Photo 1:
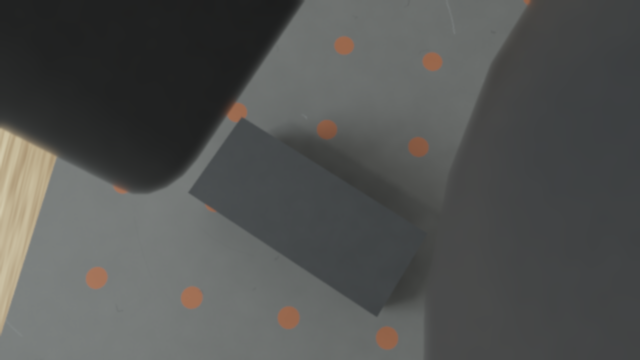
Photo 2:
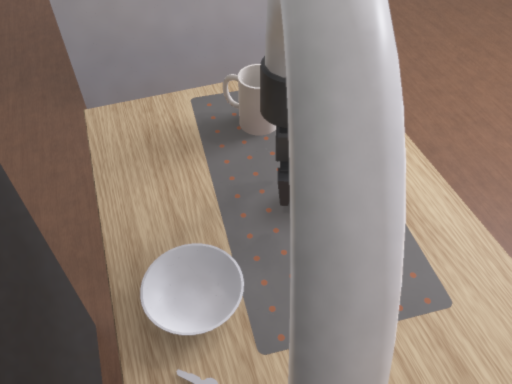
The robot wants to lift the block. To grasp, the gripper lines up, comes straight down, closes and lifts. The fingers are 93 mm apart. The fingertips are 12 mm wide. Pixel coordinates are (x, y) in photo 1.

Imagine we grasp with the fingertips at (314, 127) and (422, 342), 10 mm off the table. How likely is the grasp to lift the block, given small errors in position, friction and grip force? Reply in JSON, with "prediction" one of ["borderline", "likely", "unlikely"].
{"prediction": "unlikely"}
